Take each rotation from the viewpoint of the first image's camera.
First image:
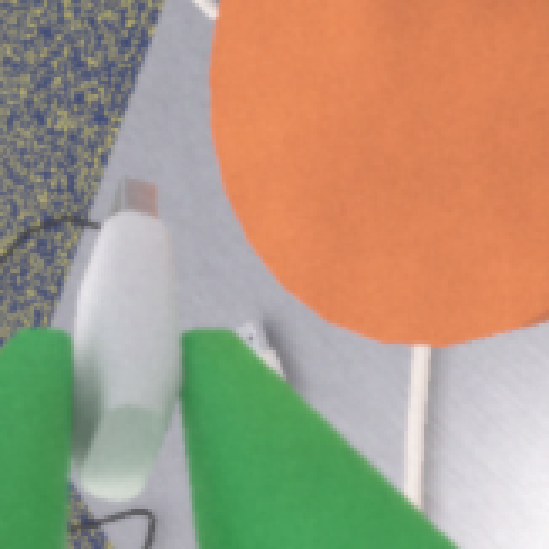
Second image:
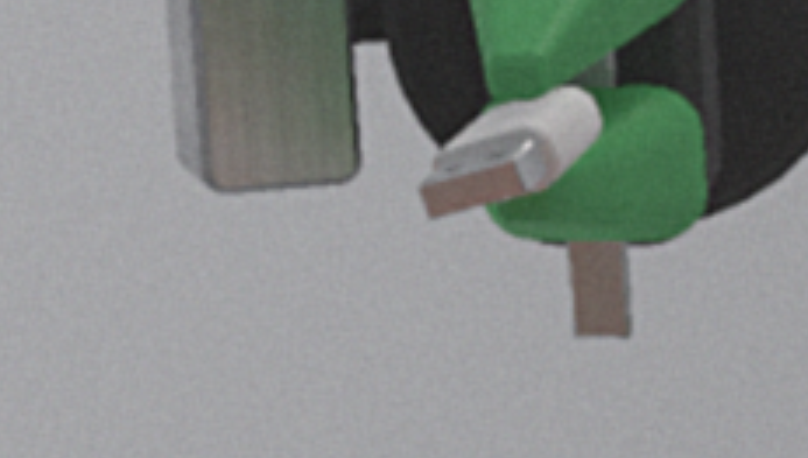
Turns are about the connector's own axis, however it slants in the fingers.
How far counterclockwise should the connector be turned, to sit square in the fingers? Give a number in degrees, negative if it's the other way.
17

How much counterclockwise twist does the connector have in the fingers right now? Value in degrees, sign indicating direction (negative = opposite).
-17
